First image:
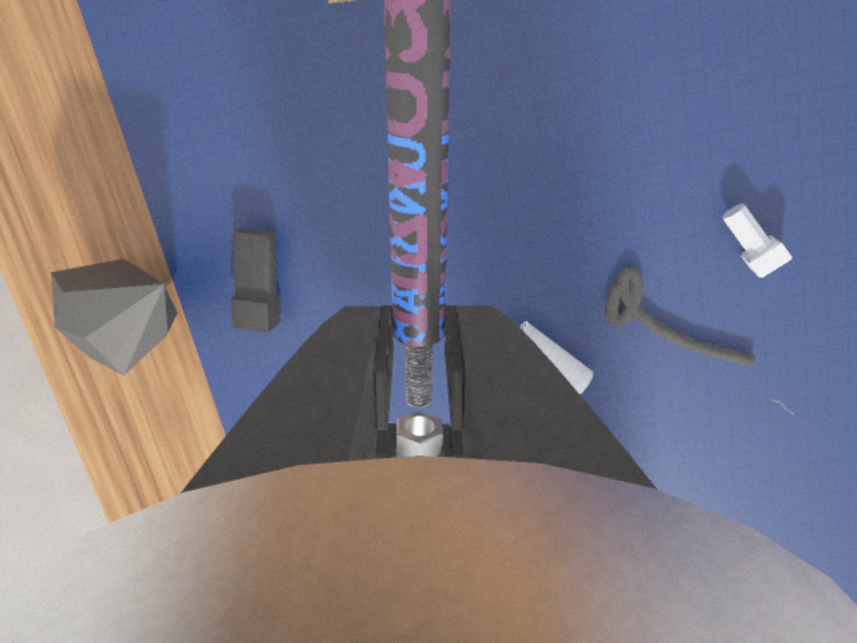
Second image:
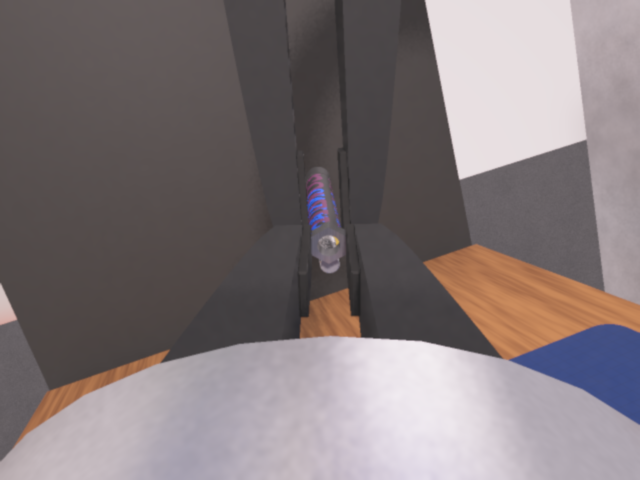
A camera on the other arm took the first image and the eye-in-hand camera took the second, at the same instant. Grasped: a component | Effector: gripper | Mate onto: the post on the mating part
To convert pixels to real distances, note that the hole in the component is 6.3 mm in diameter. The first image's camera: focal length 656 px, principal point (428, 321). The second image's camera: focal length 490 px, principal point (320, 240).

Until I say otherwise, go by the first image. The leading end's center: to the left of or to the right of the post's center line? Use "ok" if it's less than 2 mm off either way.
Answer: ok
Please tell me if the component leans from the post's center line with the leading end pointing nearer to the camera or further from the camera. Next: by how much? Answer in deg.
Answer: 0°
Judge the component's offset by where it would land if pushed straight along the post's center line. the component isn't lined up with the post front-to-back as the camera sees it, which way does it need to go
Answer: back, away from the camera
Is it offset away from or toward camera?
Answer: Toward
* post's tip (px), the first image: (419, 400)
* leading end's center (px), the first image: (419, 425)
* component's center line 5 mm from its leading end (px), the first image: (418, 444)
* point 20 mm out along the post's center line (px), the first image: (419, 469)
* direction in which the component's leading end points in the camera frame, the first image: [0.05, -0.88, -0.48]
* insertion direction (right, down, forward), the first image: [0.00, -0.88, -0.48]
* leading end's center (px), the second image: (328, 238)
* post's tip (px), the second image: (329, 264)
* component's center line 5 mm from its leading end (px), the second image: (328, 245)
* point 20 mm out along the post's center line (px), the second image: (334, 298)
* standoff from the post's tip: 0.4 mm
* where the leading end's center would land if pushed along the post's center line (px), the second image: (328, 238)
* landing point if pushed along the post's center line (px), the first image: (419, 424)
